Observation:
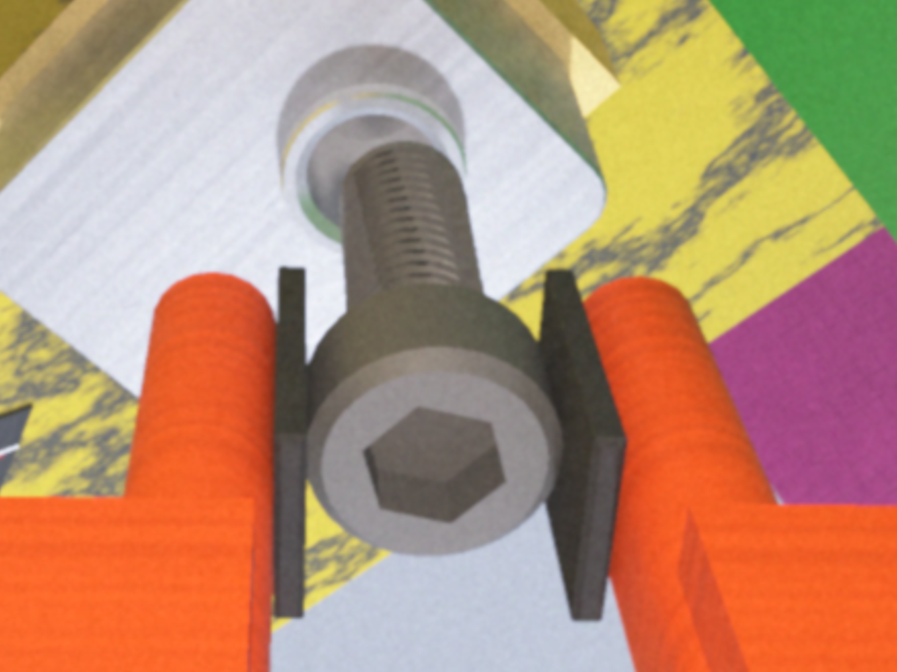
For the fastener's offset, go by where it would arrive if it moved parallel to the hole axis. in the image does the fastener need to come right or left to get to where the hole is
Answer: left
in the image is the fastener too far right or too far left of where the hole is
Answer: too far right
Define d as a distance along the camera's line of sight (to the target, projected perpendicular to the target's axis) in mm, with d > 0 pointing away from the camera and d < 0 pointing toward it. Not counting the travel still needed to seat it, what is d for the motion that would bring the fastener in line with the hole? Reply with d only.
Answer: 2.7
